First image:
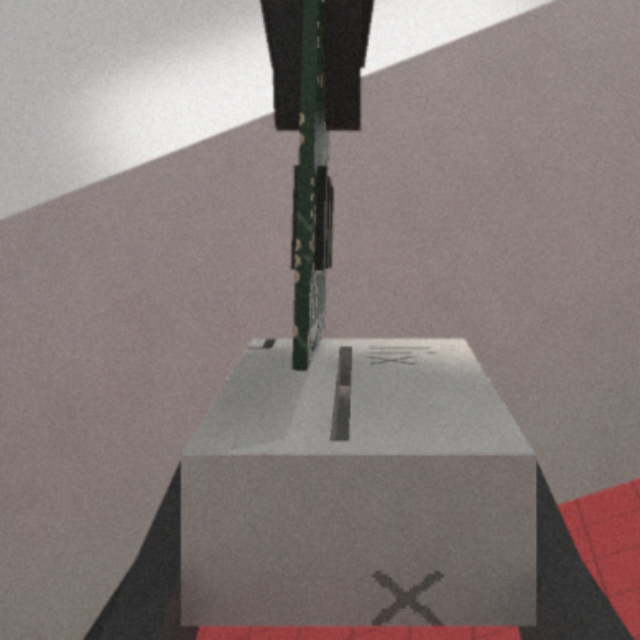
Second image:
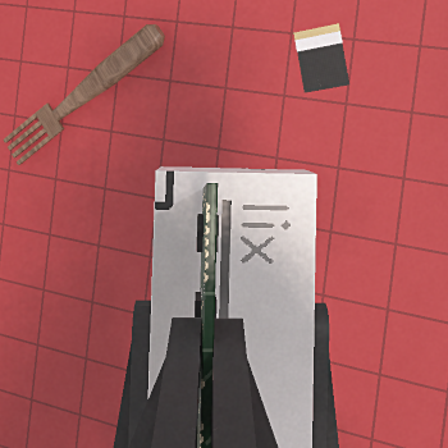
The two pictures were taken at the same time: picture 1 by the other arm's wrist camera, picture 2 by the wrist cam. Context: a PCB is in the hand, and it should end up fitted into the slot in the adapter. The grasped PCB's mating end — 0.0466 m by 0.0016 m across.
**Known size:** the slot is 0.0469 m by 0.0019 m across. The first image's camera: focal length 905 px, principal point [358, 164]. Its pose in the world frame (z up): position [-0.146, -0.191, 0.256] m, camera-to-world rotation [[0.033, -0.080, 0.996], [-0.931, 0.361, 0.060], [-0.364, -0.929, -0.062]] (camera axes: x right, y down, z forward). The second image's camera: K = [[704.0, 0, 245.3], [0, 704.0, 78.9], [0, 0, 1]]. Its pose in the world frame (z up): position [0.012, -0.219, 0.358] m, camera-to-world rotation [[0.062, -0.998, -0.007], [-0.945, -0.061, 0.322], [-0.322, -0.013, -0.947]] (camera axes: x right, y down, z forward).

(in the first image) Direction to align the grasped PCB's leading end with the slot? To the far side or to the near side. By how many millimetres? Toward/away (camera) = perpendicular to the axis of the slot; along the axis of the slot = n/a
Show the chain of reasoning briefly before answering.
The first image: leading end at [311, 348], slot at [343, 383]
The second image: leading end at [203, 308], slot at [223, 317]
Let g be the gap along the axis, d the offset away from the first image's camera, and s the offset to the right in the first image
s ≈ -4.0 mm
In the first image it looks 4.3 mm out along the axis: 0.97 g + 0.23 d = 4.3
In the second image it looks -1.9 mm out along the axis: 0.25 g - 0.97 d + 0.05 s = -1.9
Solving: g = 3.8 mm, d = 2.7 mm
Answer: near side, 2.7 mm

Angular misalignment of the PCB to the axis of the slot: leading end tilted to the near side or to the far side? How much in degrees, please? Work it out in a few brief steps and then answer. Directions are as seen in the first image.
If it were straight, the PCB would be seen about 79° from end-on
It's seen about 84° from end-on
Its tail end leans 84 - 79 = 5° to the far side, so its leading end points to the near side
Answer: near side, 5°

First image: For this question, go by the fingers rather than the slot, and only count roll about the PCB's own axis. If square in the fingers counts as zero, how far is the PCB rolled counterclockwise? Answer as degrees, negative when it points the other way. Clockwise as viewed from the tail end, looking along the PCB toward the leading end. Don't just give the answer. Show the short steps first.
Across its leading end, its midline runs from [305, 348] to [317, 348]
Square in the fingers, that would run from [305, 348] to [317, 348]
So it's rolled about 0°
Answer: 0

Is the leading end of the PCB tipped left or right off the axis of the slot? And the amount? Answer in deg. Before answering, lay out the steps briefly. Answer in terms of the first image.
Leading end at [311, 348]
30 mm back along its center line: [318, 113]
If it were straight, that would be at [311, 110]
The difference has a component of 6.7 px right
At about 7.81 px/mm, that's 6.7 / 7.81 = 0.9 mm
Its tail end leans asin(0.9 / 30) = 2° that way, so its leading end points left
Answer: left, 2°

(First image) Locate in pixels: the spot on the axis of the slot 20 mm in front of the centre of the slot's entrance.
[343, 221]

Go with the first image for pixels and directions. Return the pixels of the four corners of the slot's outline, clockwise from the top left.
[339, 346], [352, 346], [349, 440], [329, 440]

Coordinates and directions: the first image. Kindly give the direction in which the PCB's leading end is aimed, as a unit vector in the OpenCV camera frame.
[-0.03, 0.99, -0.10]

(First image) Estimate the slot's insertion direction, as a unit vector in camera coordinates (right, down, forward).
[0.00, 1.00, 0.00]

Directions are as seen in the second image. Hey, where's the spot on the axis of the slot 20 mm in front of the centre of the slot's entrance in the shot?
[225, 348]

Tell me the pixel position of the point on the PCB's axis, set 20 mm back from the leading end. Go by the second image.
[205, 326]

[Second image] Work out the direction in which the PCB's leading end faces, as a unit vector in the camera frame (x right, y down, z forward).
[-0.07, 0.17, 0.98]

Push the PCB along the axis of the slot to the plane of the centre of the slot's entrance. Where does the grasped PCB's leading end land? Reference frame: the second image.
[203, 303]

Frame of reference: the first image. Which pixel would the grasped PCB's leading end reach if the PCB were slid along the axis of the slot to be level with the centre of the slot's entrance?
[311, 378]

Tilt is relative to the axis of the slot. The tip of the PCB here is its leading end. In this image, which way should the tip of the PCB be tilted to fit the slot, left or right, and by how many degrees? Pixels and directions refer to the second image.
Right, 2 degrees

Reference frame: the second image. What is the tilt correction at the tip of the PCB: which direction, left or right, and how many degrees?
Right, 2°

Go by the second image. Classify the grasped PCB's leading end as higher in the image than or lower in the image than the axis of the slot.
higher
